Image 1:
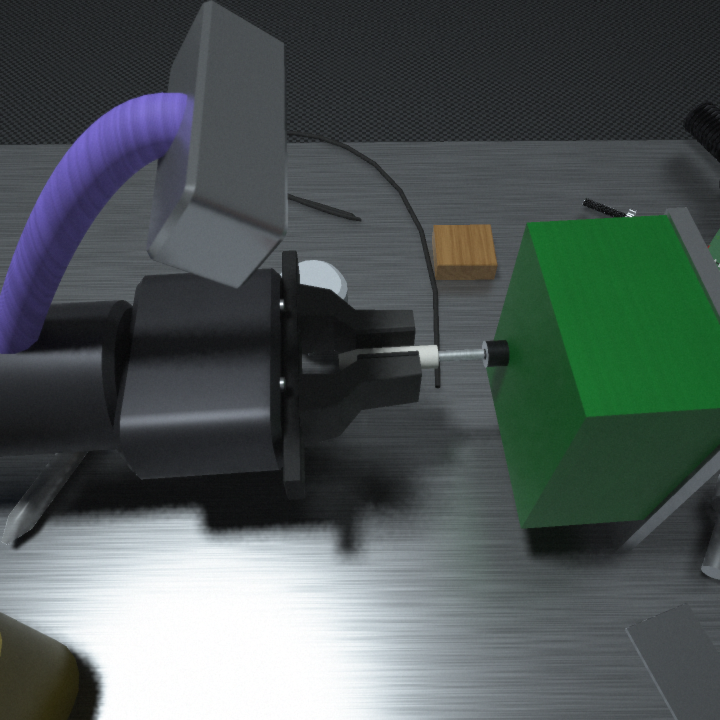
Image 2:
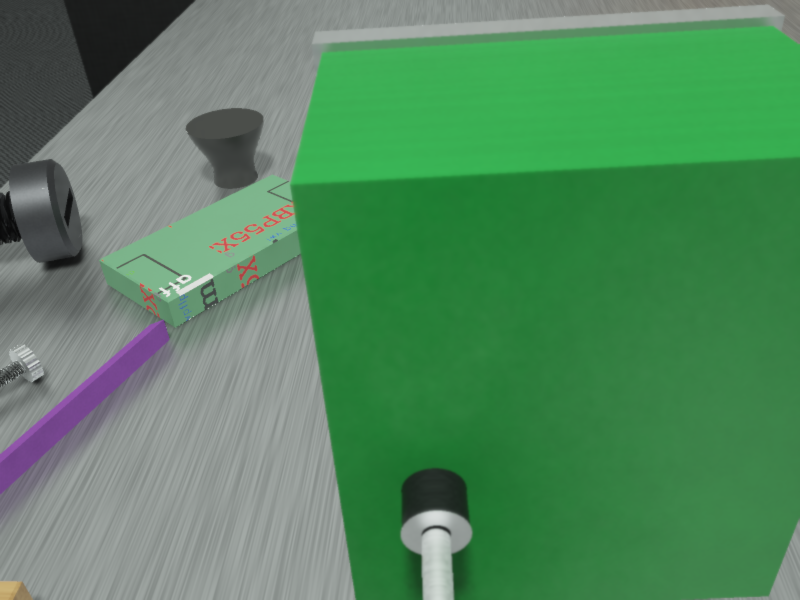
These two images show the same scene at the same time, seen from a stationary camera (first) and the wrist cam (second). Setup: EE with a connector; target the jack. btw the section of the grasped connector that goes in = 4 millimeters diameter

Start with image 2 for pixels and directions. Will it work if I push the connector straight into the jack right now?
Yes. It's lined up and straight, so guide it straight in.
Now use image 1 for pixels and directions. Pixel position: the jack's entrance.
(485, 354)
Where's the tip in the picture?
(484, 354)
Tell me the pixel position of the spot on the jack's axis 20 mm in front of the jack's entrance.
(431, 357)
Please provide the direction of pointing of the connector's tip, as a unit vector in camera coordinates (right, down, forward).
[1.00, -0.05, 0.03]
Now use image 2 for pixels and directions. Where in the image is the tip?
(435, 534)
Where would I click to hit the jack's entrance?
(436, 534)
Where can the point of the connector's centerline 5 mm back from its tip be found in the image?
(437, 565)
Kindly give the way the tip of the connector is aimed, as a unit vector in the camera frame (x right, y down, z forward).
[0.00, -0.59, 0.81]
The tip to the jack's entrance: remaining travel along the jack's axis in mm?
0 mm
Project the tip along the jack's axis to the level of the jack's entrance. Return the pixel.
(435, 534)
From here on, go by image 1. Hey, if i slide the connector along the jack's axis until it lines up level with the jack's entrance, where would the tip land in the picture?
(485, 353)
